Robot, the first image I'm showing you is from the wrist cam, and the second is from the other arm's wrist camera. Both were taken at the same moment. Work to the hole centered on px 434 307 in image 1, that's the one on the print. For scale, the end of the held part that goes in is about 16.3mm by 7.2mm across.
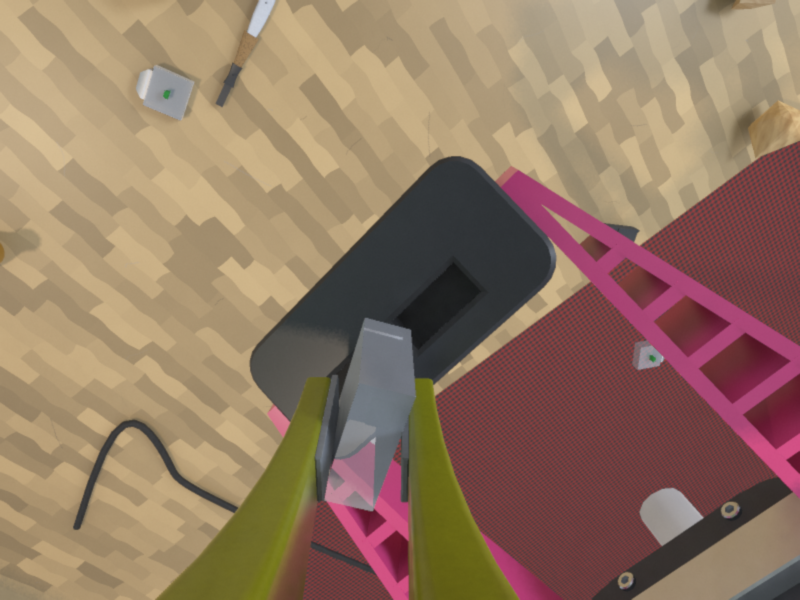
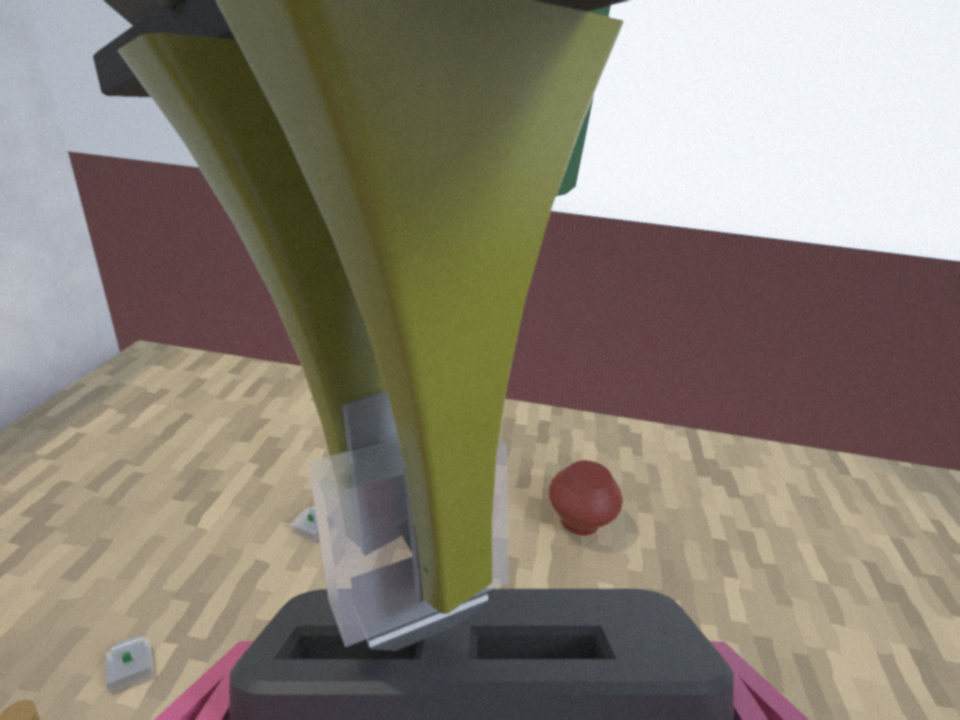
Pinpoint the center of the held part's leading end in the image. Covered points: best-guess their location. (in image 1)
[371, 359]
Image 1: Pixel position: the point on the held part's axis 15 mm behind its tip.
[368, 405]
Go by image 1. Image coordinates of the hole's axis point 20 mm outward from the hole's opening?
[413, 327]
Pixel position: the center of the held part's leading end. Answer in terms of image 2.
[423, 626]
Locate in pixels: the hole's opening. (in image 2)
[539, 641]
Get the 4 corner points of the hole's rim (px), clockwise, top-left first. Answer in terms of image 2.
[477, 628], [595, 628], [607, 655], [477, 655]
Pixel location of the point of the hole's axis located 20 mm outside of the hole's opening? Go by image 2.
[539, 492]
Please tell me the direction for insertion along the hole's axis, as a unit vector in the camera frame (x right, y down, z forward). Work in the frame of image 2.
[0.00, 1.00, -0.01]
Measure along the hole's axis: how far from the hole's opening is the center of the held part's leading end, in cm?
0.2 cm
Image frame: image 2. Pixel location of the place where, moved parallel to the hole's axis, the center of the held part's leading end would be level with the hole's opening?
[423, 638]
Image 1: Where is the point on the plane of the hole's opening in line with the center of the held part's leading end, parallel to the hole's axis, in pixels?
[373, 357]
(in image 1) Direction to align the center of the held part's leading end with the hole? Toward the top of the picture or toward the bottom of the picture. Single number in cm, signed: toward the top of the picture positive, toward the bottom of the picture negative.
1.0
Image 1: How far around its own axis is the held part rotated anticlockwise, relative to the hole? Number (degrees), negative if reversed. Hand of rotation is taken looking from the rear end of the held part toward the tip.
27
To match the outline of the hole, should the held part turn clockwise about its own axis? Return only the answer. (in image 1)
yes
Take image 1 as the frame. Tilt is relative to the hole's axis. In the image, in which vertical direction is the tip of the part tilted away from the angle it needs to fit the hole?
Up
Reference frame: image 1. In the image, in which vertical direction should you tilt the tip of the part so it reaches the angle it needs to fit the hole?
Down
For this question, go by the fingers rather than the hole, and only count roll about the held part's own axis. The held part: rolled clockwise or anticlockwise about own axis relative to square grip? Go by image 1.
clockwise
